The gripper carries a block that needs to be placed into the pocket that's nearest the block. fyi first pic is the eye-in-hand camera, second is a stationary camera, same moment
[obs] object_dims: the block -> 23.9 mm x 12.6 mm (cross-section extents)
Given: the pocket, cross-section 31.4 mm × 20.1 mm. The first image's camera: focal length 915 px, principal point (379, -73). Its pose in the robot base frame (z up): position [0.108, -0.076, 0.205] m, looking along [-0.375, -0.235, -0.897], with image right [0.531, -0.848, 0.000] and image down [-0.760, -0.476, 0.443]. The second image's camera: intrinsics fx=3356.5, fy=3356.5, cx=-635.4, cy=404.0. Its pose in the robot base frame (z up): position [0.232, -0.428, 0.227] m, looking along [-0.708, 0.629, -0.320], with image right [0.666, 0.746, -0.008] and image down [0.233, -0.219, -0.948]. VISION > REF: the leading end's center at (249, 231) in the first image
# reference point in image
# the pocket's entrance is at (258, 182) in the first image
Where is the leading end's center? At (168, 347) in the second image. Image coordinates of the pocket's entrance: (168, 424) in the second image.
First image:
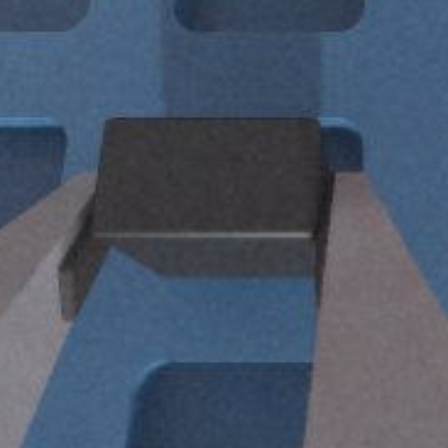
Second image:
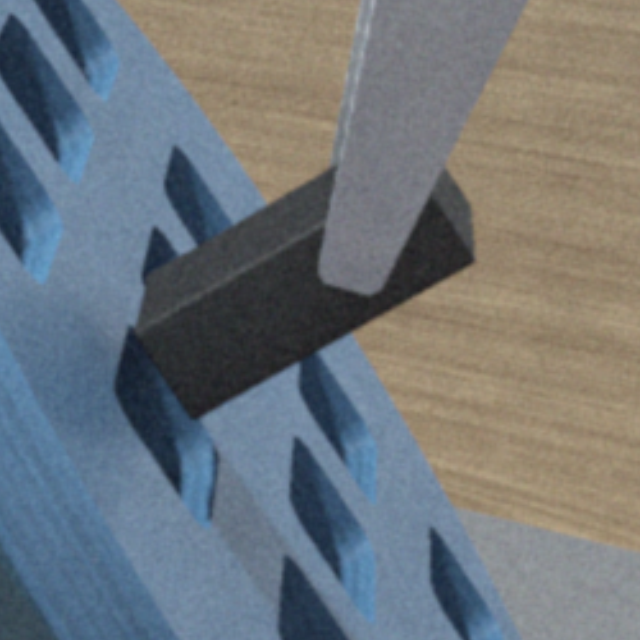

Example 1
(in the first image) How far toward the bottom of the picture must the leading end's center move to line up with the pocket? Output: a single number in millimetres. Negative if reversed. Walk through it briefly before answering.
Leading end at (249, 231), pocket at (258, 182)
Gap along the axis ≈ 5.0 mm
Pushed straight in, it lands at (253, 236)
Its miss has a component of 54.4 px toward the bottom of the picture
Scale that way ≈ 6.94 px/mm
Offset = 54.4 / 6.94 = 7.8 mm
Answer: -7.8
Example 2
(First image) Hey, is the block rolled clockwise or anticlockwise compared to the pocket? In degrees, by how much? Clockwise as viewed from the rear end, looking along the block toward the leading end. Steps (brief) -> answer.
Across its leading end, its midline runs from (165, 231) to (333, 231)
Matched to the pocket, that would run from (165, 231) to (333, 231)
So it's rolled about 0°
Answer: 0°
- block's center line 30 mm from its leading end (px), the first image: (215, 186)
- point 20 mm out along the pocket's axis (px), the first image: (240, 149)
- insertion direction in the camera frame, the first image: [0.00, 0.46, 0.89]
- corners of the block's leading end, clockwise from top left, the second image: (145, 274), (203, 361), (192, 424), (131, 332)
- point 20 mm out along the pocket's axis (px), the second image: (319, 338)
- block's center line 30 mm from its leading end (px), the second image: (399, 214)
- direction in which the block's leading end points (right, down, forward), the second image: [-0.77, 0.49, 0.40]
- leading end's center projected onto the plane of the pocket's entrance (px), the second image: (131, 369)
